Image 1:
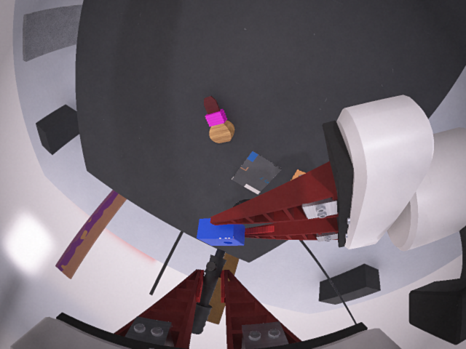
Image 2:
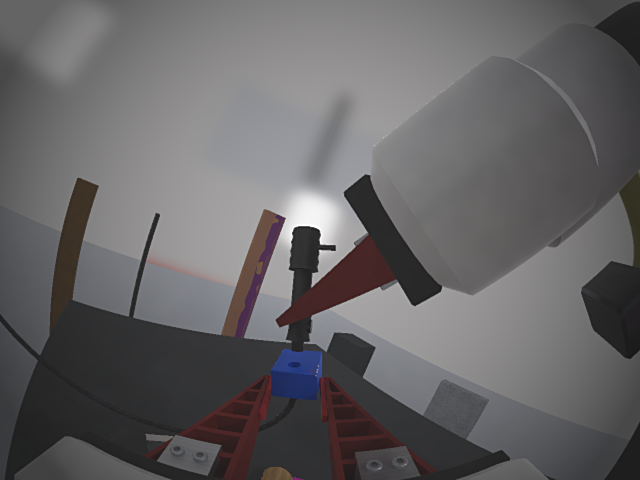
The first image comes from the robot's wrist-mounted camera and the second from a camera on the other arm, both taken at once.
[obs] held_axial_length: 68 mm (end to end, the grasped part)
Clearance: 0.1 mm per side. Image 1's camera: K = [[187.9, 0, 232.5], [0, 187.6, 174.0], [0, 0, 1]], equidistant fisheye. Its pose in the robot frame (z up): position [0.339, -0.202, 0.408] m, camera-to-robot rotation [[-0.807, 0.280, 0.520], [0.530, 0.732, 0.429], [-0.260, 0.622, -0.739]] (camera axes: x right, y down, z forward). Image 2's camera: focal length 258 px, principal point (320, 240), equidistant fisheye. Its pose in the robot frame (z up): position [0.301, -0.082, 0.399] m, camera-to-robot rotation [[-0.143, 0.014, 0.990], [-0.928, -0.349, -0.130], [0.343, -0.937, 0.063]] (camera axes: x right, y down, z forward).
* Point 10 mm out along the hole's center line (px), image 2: (294, 347)
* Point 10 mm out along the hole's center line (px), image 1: (226, 255)
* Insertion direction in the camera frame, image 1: [0.07, -0.83, 0.56]

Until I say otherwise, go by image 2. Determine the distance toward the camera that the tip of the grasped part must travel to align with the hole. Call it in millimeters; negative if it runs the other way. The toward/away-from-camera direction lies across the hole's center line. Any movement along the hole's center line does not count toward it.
4.5

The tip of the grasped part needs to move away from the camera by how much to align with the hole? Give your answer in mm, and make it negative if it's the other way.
-4.5

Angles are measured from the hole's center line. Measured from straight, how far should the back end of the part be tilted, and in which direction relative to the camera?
14°, toward the camera

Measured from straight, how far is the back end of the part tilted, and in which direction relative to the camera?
14°, away from the camera
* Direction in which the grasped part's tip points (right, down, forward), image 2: [-0.07, 0.96, -0.27]
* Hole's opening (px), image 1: (228, 242)
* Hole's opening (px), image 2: (294, 364)
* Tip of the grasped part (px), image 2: (297, 350)

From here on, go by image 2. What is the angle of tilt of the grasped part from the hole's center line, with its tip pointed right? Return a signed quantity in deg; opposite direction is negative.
-4
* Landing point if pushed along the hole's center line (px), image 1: (222, 242)
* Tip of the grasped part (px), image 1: (221, 250)
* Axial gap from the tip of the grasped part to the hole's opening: 6.1 mm
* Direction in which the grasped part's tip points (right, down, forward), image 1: [0.32, -0.82, 0.47]
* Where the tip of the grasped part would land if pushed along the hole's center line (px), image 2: (297, 360)
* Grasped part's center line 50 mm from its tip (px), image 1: (199, 310)
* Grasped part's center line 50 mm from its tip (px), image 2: (304, 260)

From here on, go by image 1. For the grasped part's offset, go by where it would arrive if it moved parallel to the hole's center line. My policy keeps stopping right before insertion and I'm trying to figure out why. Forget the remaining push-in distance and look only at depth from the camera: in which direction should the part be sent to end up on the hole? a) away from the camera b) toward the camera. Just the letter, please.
b

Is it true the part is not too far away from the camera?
No
